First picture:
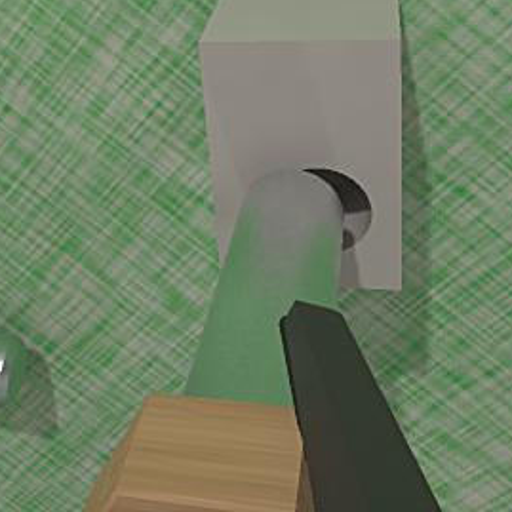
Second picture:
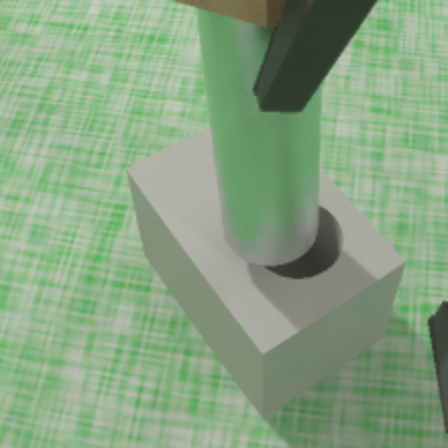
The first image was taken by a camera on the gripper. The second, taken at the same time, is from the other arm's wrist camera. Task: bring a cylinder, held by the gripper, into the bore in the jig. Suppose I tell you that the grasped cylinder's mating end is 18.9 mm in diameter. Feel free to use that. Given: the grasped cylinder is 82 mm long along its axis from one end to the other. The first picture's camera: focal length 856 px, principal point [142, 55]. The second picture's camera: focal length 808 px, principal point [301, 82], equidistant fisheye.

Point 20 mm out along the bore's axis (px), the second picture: [301, 180]
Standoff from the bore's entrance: 3.5 mm
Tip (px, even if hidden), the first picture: [293, 209]
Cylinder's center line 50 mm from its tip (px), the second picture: [261, 44]
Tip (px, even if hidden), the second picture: [270, 231]
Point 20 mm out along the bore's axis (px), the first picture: [313, 277]
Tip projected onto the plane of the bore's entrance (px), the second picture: [270, 240]
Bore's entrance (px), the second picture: [296, 238]

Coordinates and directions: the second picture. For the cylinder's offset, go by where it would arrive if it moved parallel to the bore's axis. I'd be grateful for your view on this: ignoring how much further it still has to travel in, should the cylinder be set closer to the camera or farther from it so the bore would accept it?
farther
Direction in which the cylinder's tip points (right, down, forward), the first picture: [0.26, -0.34, 0.91]
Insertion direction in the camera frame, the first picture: [0.24, -0.39, 0.89]
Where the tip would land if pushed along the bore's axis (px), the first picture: [294, 199]
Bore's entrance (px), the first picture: [320, 211]

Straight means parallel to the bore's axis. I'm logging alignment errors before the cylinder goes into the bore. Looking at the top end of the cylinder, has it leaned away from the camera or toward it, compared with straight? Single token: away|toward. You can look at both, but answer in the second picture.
away

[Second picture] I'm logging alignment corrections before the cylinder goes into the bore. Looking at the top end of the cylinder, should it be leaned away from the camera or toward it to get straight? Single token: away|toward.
toward
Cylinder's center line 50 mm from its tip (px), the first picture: [256, 395]
